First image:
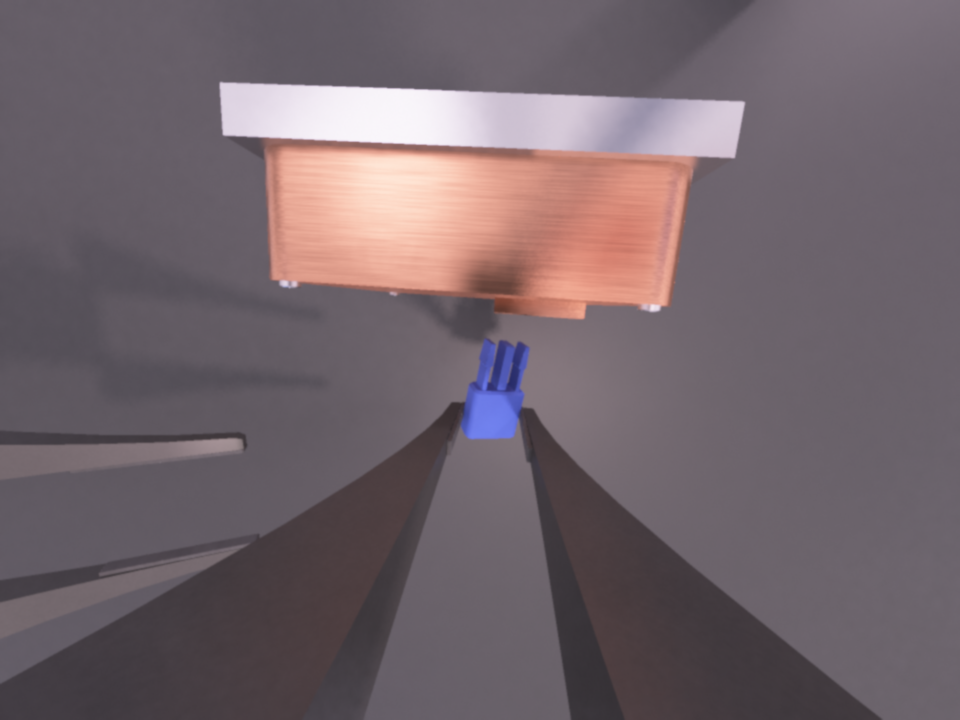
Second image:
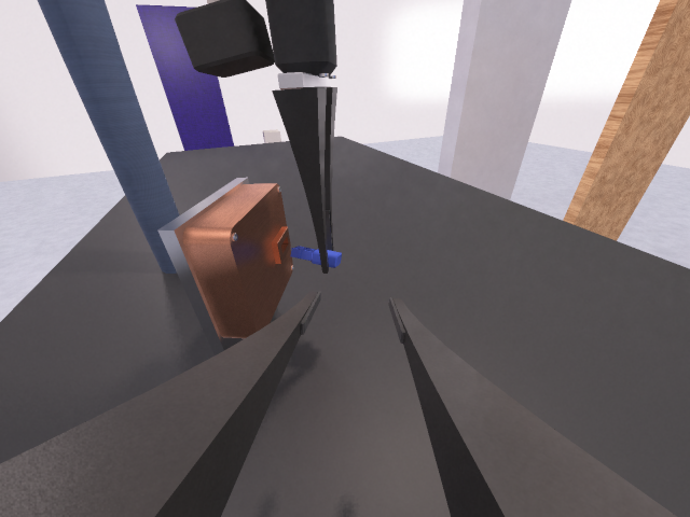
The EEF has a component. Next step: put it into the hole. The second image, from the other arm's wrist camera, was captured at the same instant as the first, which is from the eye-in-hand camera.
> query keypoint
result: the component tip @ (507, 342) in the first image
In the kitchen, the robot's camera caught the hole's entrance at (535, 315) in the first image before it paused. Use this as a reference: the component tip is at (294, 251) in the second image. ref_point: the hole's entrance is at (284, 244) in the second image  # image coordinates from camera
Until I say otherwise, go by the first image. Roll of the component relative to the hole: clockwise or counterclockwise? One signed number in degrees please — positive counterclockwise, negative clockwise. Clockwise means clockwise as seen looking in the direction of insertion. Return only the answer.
-24
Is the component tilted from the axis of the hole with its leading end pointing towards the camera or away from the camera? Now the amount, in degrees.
Towards, 7°
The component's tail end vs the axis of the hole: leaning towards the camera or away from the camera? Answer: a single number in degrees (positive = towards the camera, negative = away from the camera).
-7
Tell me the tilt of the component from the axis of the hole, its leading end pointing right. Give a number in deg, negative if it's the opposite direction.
8
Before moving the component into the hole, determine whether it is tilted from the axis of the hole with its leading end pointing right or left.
Right
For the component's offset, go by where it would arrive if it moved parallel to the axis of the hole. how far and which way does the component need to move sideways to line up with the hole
9.3 mm right
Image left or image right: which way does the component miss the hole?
Image left
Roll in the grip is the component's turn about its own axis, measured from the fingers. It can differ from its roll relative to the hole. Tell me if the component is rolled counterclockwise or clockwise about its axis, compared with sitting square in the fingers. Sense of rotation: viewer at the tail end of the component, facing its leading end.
Clockwise
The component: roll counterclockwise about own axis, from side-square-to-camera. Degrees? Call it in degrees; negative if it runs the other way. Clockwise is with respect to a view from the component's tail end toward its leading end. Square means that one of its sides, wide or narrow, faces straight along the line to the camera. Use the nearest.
-27
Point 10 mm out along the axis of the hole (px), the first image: (532, 342)
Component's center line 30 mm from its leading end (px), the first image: (491, 414)
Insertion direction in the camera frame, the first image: [0.07, -0.98, -0.17]
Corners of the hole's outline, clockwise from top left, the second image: (287, 235), (288, 243), (282, 254), (281, 245)
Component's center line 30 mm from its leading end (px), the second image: (329, 258)
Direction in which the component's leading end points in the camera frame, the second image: [-0.97, -0.20, 0.14]
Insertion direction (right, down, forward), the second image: [-0.99, -0.02, 0.10]
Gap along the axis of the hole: 1.08 cm
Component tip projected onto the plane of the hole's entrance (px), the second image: (281, 250)
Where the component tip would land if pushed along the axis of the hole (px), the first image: (509, 313)
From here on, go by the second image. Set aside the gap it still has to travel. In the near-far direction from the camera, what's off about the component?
It's too near the camera.
